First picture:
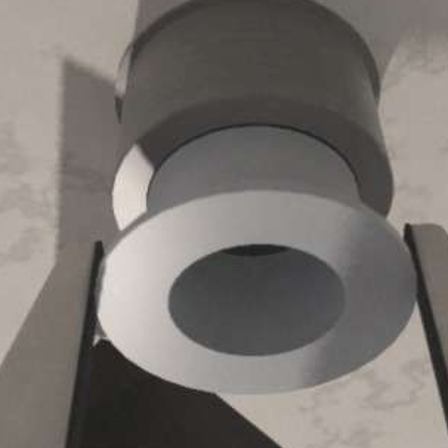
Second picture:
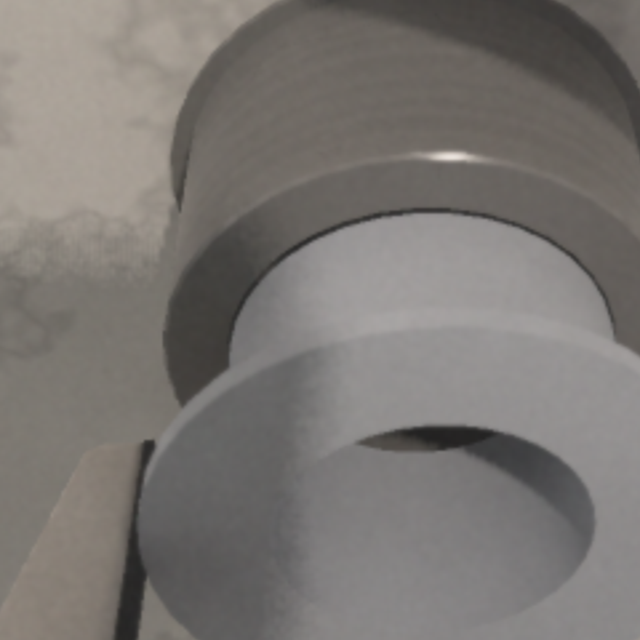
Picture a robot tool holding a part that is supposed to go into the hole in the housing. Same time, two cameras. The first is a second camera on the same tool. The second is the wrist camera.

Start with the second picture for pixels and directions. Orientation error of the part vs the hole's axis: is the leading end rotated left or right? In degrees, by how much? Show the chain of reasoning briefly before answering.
Leading end at [422, 357]
10 mm back along its center line: [428, 443]
If it were straight, that would be at [426, 443]
The difference has a component of 1.3 px right
At about 11.18 px/mm, that's 1.3 / 11.18 = 0.1 mm
Its tail end leans asin(0.1 / 10) = 1° that way, so its leading end points left
Answer: Left, 1°
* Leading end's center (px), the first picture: [253, 204]
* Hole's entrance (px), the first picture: [253, 202]
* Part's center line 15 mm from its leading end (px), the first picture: [256, 278]
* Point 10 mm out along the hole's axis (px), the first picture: [255, 250]
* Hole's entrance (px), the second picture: [422, 354]
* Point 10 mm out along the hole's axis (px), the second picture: [426, 440]
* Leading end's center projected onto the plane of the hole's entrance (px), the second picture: [422, 354]
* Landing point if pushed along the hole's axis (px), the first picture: [253, 202]
